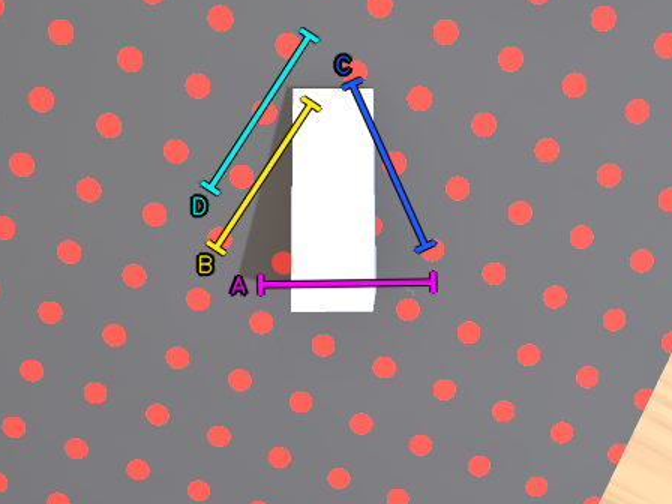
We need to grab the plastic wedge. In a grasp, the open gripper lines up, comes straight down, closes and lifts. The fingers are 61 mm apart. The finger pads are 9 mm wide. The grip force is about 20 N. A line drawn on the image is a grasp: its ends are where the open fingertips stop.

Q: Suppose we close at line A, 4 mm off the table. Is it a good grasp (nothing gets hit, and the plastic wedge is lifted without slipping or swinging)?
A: Yes
